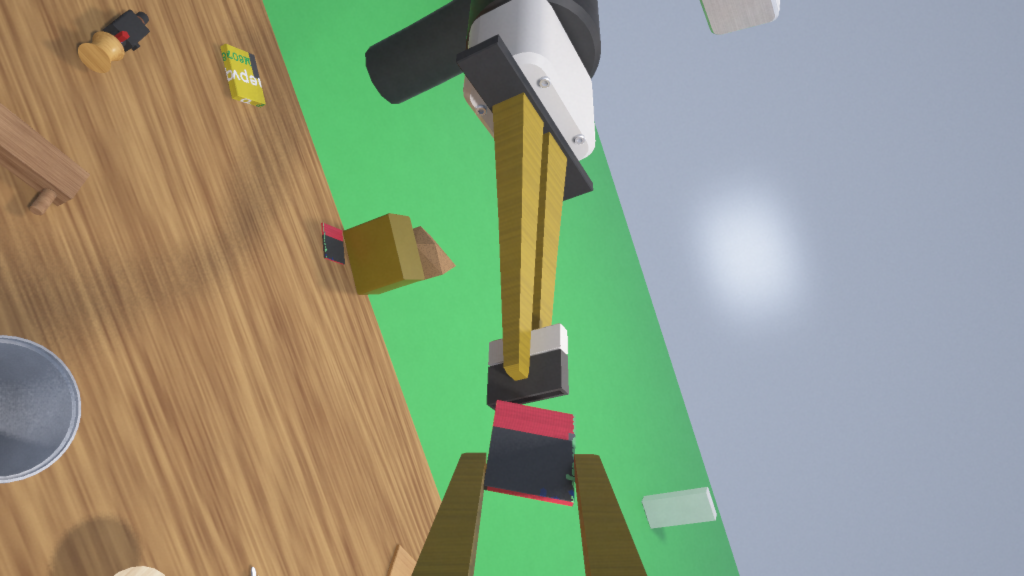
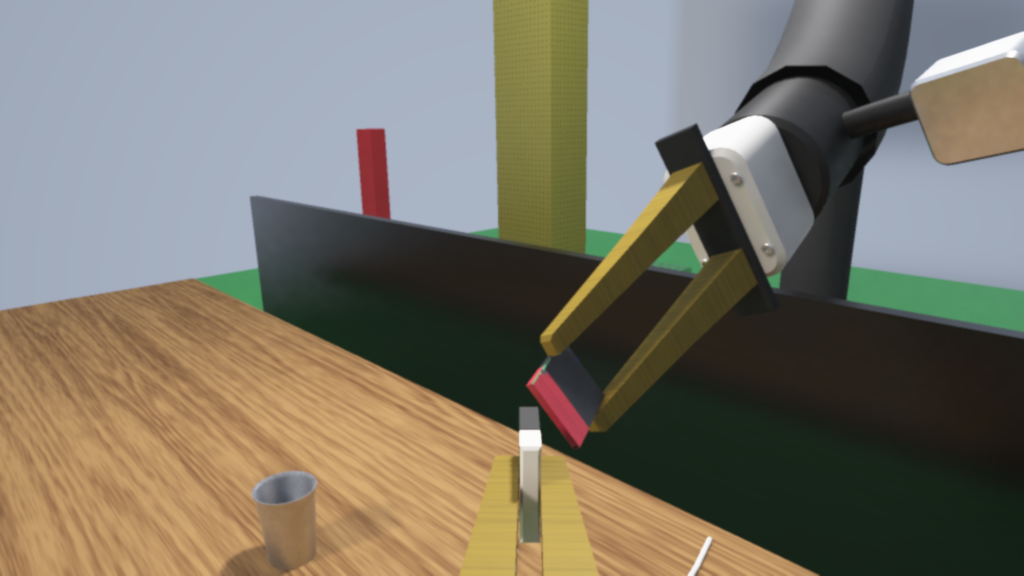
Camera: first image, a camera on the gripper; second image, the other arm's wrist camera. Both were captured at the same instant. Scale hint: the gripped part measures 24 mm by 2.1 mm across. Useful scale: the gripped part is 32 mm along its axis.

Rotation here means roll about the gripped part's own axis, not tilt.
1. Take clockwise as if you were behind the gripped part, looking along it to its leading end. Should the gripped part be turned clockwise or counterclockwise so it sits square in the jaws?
counterclockwise

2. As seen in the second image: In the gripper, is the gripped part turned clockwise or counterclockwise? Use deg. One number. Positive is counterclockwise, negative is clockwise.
10

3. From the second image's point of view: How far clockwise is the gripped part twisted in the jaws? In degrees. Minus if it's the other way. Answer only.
-10
